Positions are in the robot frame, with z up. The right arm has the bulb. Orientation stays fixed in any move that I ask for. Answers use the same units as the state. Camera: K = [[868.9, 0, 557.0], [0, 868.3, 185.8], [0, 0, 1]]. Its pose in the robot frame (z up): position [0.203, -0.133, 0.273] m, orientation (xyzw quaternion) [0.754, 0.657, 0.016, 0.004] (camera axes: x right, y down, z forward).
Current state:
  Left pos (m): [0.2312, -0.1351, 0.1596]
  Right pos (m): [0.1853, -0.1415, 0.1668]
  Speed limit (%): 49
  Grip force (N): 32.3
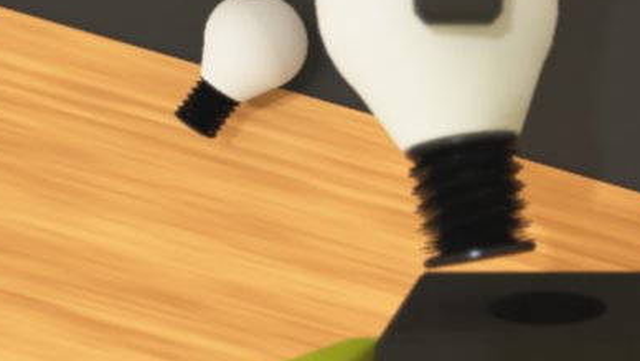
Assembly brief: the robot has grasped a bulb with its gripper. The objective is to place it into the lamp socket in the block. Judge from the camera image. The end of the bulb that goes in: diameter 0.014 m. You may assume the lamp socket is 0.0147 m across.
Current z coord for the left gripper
0.1596 m
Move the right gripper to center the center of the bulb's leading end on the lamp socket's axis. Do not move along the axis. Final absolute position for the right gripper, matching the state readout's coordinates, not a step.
[0.1862, -0.1338, 0.1652]
